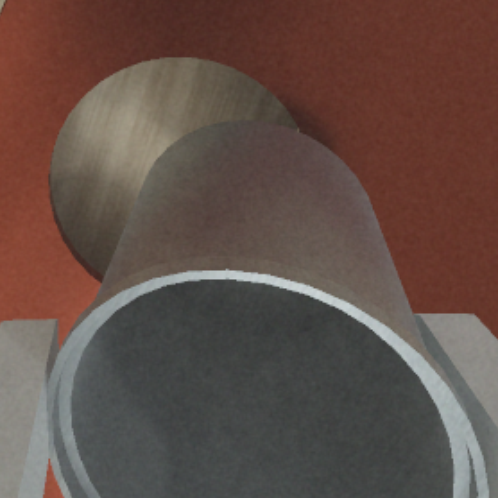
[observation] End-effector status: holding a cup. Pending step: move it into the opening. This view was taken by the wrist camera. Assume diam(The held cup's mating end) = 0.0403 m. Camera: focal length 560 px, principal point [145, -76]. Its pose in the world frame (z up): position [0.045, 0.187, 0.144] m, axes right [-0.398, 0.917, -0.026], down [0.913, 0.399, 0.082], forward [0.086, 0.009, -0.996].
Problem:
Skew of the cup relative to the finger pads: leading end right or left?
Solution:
Right
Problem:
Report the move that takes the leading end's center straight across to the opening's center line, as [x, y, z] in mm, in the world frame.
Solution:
[0.5, -13.2, 0.0]
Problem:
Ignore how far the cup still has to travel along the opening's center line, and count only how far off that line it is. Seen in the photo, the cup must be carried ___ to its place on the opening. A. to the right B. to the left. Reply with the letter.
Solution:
B
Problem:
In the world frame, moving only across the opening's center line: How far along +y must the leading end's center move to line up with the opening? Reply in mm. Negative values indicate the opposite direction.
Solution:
-13.2
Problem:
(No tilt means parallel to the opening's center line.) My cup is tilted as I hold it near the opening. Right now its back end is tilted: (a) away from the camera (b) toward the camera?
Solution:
a
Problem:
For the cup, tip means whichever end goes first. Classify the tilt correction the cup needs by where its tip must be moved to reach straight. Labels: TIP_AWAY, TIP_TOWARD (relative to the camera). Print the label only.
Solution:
TIP_AWAY
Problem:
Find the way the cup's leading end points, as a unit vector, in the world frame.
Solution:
[-0.13, 0.13, -0.98]
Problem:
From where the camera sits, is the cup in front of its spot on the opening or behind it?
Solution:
behind
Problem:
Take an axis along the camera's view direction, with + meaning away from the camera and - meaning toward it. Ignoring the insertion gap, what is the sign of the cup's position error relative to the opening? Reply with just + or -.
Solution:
+
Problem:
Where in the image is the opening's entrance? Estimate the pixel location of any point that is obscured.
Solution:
[179, 185]
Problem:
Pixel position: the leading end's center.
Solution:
[253, 231]
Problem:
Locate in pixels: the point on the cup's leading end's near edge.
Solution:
[234, 120]
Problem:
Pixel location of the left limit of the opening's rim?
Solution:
[50, 205]
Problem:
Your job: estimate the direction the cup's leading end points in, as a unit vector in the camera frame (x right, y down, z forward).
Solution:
[0.20, -0.15, 0.97]
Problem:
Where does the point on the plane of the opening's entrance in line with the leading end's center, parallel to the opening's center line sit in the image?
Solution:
[248, 212]
